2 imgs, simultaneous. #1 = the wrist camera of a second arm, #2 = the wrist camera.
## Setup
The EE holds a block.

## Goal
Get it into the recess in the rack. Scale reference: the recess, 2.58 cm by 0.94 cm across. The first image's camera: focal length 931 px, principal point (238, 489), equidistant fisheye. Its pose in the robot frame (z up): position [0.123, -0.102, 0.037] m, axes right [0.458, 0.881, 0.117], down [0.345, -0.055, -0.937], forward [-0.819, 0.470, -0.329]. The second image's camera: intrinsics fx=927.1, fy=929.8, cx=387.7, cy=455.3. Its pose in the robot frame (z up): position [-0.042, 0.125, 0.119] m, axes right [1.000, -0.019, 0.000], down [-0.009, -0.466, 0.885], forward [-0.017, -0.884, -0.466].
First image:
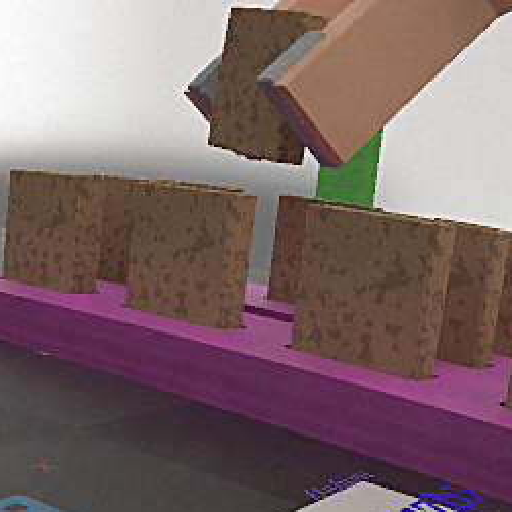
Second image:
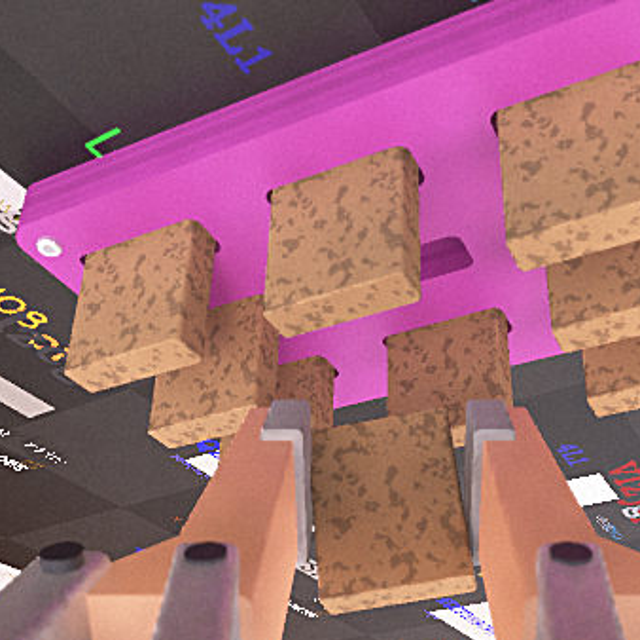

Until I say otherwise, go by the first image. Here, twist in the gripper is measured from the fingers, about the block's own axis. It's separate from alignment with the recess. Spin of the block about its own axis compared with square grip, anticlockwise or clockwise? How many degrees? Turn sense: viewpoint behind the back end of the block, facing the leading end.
Anticlockwise, 10°
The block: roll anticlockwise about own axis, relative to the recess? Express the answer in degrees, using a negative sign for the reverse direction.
-15
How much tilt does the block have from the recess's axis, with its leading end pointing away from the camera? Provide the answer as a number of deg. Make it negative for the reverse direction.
6
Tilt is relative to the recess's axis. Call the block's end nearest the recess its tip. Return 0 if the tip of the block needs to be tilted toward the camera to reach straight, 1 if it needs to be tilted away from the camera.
0
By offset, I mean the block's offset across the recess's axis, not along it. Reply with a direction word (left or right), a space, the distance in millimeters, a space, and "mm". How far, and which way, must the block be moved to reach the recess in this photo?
right 4.3 mm
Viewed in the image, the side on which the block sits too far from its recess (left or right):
Left
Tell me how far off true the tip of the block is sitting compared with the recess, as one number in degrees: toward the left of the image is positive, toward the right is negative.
3°
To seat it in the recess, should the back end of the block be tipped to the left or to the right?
left
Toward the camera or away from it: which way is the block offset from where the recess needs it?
Away
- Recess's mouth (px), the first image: (255, 310)
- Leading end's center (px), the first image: (253, 154)
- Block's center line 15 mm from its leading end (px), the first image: (265, 82)
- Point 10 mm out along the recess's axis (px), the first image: (261, 262)
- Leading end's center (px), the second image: (378, 429)
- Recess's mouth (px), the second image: (400, 269)
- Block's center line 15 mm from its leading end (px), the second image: (388, 509)
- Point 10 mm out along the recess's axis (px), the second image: (401, 314)
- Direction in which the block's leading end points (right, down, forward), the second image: [-0.11, -0.88, 0.46]
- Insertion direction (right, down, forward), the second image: [0.00, -0.88, 0.47]
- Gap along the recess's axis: 31.7 mm
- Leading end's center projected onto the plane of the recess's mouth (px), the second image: (379, 279)
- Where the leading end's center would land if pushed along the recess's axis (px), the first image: (234, 306)
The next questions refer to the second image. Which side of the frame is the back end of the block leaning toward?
Right
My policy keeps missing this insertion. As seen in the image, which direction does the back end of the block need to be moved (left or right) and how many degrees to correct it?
Left, 6 degrees
